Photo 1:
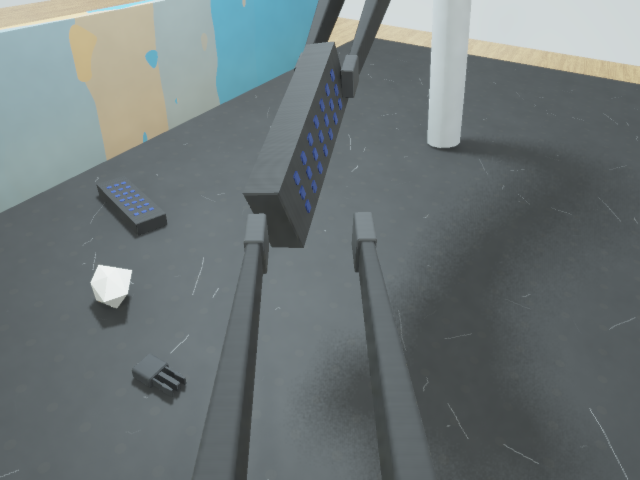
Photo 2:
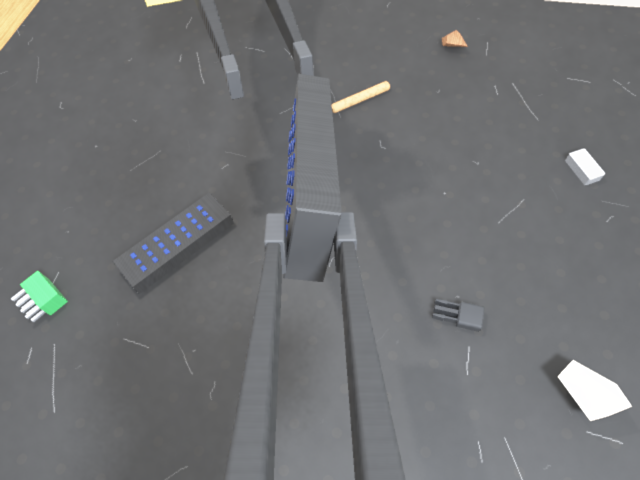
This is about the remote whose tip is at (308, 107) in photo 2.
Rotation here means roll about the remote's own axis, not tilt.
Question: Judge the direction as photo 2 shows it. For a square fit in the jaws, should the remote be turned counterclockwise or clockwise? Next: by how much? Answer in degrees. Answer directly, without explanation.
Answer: 10° counterclockwise
